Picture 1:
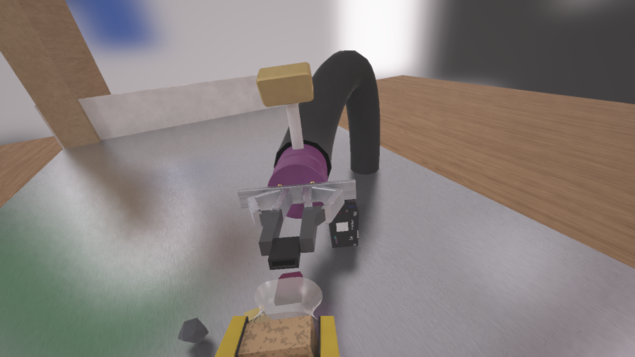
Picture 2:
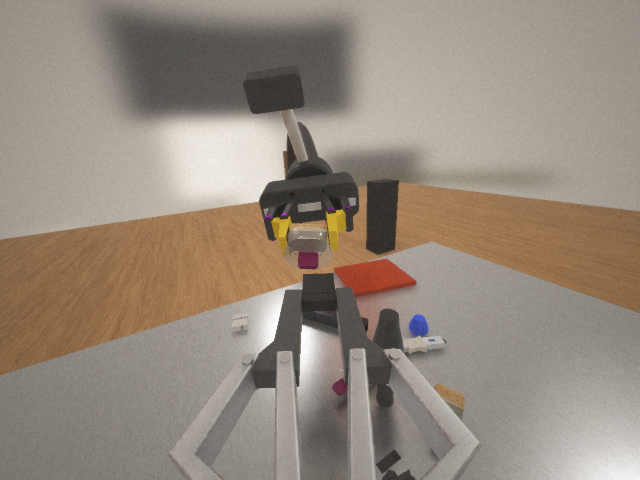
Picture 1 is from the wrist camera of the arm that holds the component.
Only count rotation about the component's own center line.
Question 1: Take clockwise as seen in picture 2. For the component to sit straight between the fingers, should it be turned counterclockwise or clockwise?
Counterclockwise
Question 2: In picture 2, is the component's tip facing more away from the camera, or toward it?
Toward
